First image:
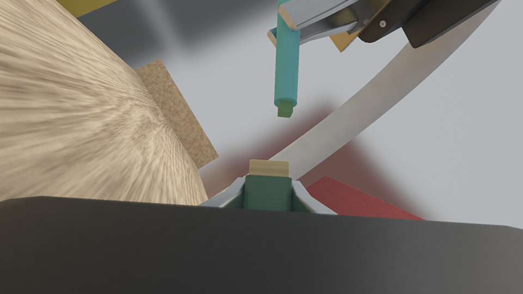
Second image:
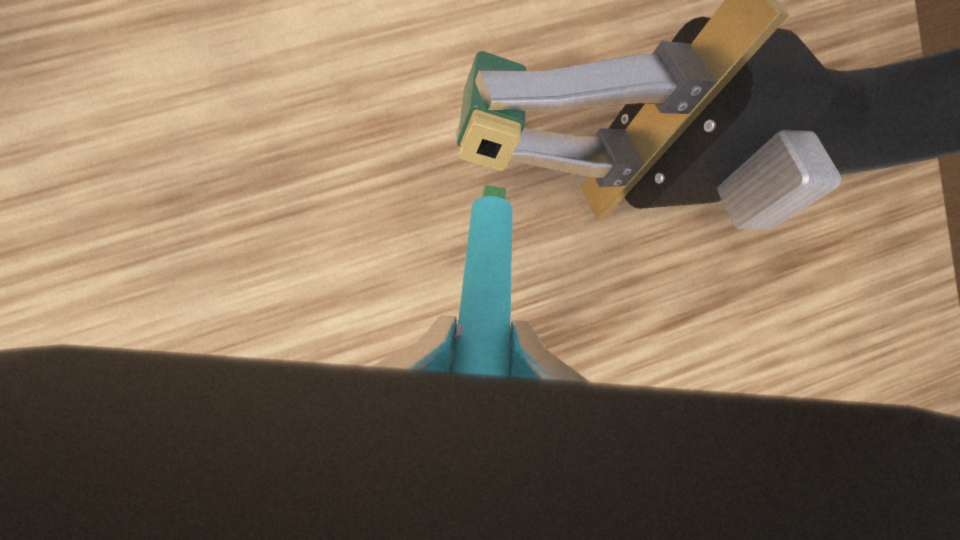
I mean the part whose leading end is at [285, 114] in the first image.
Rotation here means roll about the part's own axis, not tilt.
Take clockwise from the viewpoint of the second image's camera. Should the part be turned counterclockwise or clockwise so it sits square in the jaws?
counterclockwise
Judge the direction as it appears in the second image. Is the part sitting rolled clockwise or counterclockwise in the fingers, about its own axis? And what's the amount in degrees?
clockwise, 10 degrees
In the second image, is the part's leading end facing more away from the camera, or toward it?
away
